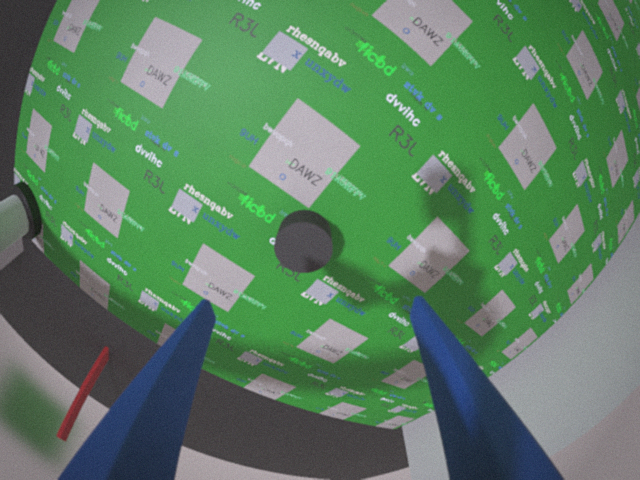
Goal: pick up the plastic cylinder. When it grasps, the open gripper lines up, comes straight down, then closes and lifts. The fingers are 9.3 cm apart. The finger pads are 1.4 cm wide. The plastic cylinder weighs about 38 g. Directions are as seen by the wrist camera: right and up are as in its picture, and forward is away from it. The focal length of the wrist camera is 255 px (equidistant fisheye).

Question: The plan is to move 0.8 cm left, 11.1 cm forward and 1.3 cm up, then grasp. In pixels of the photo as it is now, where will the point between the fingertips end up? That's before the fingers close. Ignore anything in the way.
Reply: (306, 261)

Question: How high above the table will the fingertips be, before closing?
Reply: 1.2 cm

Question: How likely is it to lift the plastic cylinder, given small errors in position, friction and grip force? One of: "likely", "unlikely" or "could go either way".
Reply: could go either way

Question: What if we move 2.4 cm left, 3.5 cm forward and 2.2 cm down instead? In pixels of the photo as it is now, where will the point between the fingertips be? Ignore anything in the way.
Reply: (273, 328)

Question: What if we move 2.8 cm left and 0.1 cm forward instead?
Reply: (250, 308)

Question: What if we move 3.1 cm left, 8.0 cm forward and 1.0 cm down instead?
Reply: (274, 293)
